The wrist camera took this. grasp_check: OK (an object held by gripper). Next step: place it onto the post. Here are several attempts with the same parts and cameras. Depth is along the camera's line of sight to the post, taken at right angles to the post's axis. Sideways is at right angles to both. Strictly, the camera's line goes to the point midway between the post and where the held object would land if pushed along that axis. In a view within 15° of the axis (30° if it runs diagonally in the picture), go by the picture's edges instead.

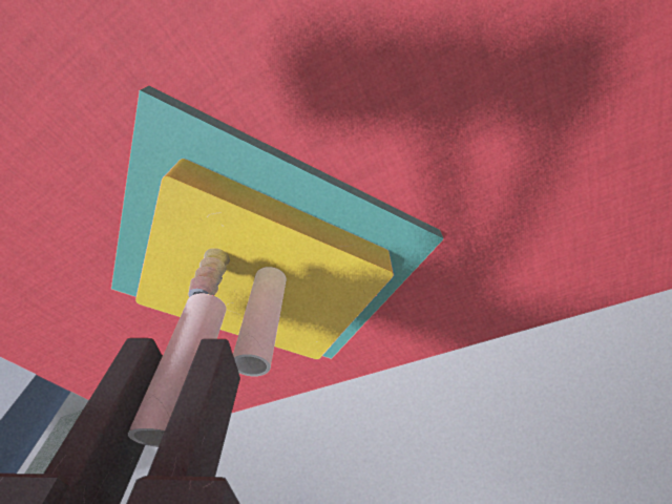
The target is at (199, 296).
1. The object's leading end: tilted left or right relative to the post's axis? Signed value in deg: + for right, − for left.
-1

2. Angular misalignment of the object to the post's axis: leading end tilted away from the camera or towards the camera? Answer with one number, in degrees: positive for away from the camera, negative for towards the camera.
-2

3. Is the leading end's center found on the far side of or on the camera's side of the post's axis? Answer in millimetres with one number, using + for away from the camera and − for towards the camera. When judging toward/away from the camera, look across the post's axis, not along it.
-3.1
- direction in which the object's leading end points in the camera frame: [0.02, -0.66, 0.75]

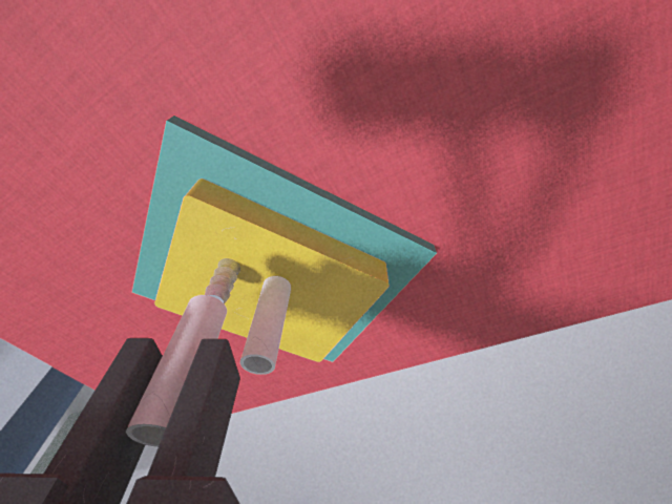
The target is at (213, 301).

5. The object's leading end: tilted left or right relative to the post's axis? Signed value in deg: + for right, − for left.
-1

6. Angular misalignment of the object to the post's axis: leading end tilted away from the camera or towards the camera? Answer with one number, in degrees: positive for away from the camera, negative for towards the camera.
1

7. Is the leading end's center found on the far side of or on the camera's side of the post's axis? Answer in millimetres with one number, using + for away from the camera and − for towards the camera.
-14.0
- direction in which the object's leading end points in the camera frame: [0.02, -0.61, 0.79]

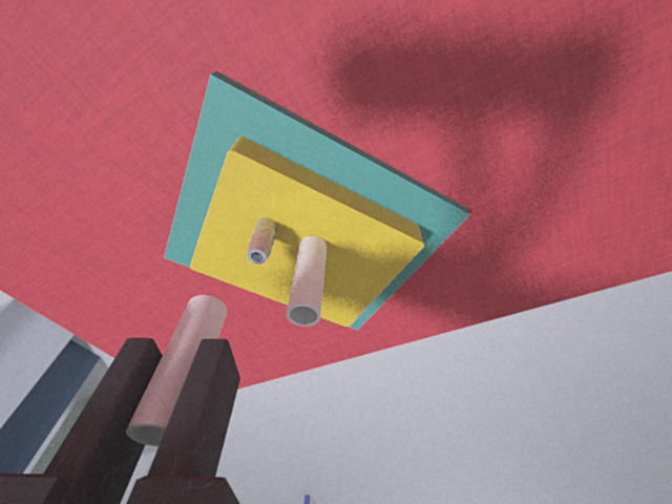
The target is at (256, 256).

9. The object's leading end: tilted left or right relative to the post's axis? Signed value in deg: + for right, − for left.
-1

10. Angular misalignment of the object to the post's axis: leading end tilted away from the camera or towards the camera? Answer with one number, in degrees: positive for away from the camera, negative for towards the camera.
2

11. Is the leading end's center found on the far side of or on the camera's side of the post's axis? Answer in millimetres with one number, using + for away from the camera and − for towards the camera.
5.5
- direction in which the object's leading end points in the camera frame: [0.02, -0.61, 0.79]

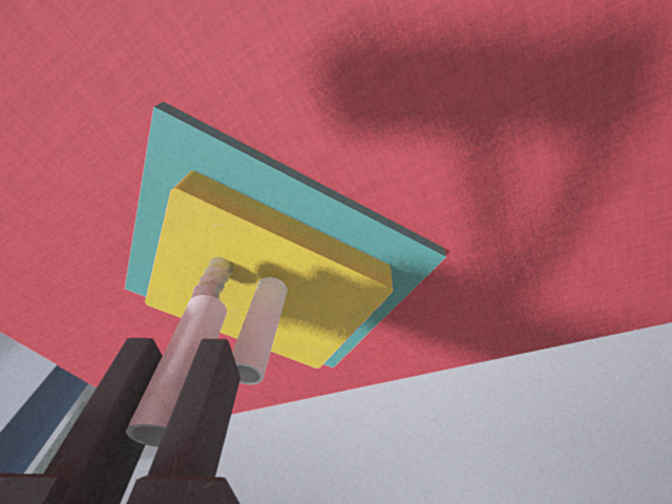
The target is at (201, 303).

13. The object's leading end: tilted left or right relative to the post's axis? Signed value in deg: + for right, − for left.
-3

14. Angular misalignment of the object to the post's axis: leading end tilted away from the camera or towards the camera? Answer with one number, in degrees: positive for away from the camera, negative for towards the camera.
2

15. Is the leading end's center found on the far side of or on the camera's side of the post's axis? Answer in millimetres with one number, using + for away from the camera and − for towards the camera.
-8.6
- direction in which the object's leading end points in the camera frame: [0.02, -0.61, 0.79]

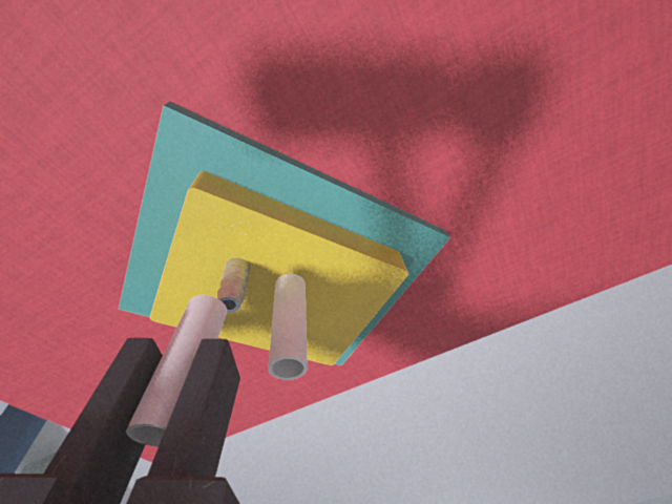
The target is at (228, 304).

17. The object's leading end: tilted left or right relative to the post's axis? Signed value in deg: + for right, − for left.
4

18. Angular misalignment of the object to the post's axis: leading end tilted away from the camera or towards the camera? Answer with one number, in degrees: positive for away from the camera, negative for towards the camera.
-4
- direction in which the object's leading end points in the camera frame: [0.02, -0.61, 0.79]

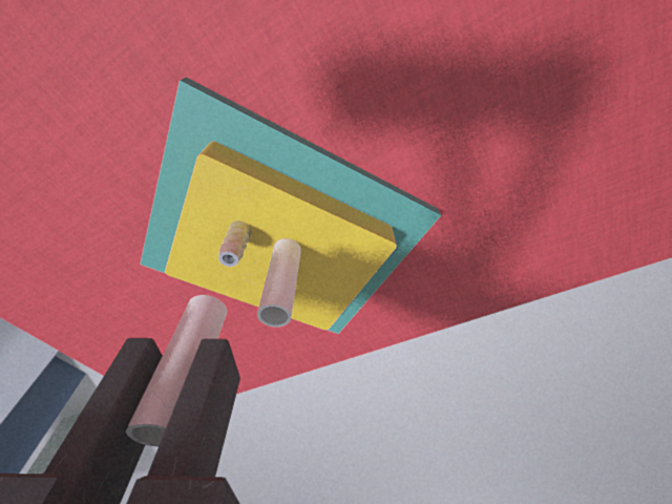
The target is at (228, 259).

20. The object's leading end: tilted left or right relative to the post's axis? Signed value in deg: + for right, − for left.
0

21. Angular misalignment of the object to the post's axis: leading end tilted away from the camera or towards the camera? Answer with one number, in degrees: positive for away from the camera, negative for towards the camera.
0

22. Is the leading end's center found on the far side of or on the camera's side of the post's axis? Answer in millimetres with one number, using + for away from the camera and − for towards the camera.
0.0
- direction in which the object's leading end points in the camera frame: [0.02, -0.61, 0.79]

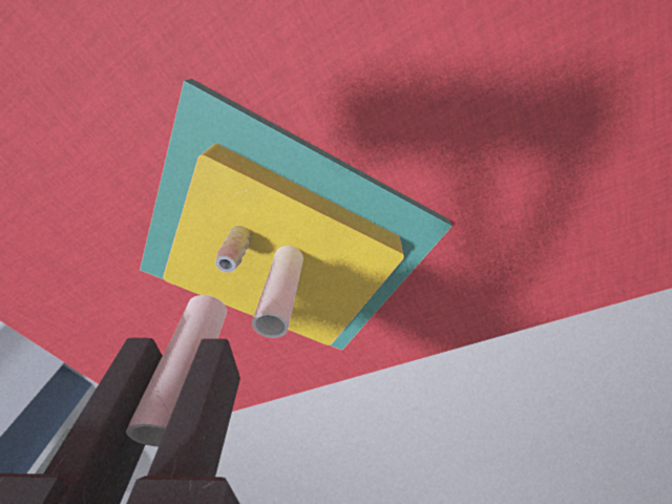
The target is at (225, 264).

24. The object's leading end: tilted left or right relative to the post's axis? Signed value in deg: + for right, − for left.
-4

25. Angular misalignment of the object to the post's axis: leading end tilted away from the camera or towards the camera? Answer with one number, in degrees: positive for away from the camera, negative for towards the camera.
-1

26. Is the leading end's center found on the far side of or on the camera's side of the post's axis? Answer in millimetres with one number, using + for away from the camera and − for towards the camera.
3.4
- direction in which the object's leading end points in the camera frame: [0.02, -0.61, 0.79]
